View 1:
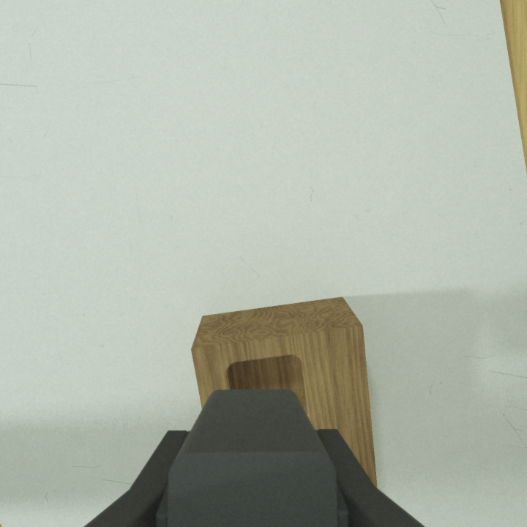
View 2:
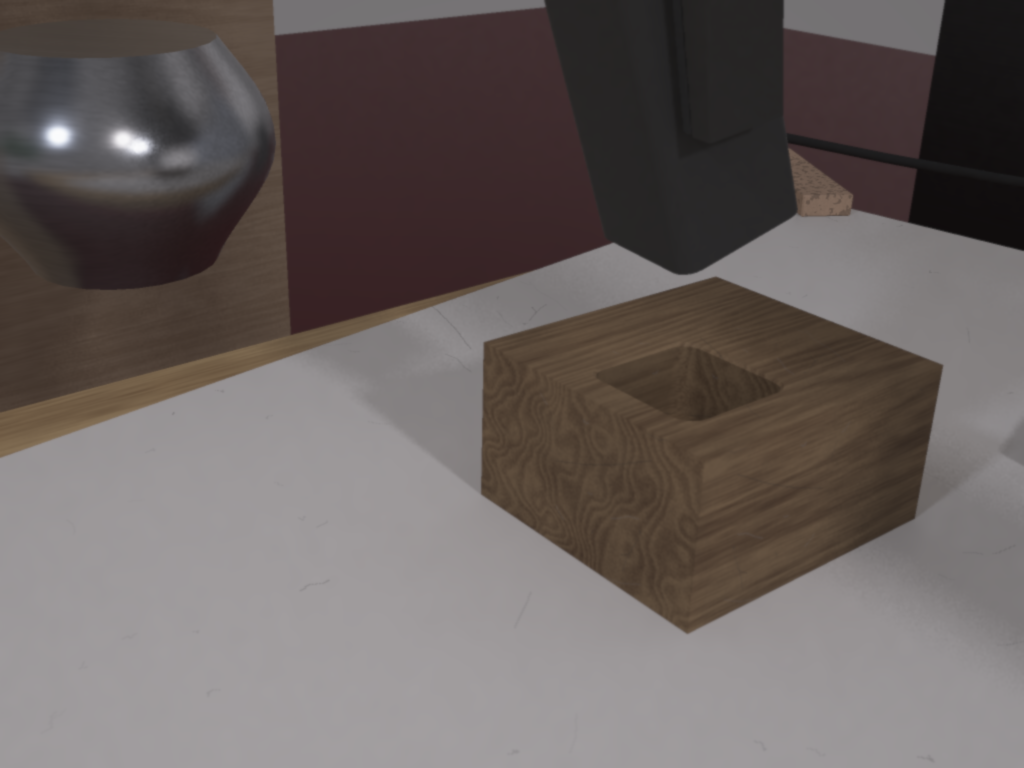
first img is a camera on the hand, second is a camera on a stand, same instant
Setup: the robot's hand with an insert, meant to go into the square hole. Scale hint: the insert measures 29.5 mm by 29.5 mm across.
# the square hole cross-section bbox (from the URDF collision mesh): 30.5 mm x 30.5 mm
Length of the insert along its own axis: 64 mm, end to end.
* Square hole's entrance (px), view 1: (268, 393)
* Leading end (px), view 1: (252, 436)
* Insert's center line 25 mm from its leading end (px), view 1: (252, 463)
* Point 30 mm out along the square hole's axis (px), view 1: (271, 438)
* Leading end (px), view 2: (698, 221)
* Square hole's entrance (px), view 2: (687, 378)
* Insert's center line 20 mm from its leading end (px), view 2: (679, 129)
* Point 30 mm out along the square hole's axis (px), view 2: (700, 246)
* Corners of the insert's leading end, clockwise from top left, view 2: (596, 234), (709, 171), (806, 209), (686, 279)
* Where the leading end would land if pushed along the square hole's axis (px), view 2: (682, 395)
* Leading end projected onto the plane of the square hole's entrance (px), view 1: (252, 380)

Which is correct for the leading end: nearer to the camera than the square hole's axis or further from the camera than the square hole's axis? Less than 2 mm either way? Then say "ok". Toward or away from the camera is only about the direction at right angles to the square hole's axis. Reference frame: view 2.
Nearer

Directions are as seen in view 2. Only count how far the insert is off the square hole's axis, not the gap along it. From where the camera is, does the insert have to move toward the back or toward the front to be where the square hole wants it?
back

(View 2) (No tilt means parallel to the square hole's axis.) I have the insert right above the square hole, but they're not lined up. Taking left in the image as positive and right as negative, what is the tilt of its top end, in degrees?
15°

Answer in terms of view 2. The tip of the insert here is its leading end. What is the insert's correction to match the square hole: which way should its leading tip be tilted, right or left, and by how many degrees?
Left, 15 degrees

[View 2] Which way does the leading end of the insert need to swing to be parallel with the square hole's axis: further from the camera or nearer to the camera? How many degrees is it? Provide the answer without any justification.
13° nearer

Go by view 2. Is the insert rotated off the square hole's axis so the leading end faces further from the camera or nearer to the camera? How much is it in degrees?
13° further

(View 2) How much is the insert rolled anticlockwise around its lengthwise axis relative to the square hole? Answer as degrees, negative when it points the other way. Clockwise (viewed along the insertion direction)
-8

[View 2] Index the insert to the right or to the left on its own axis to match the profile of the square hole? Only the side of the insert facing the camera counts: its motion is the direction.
Right
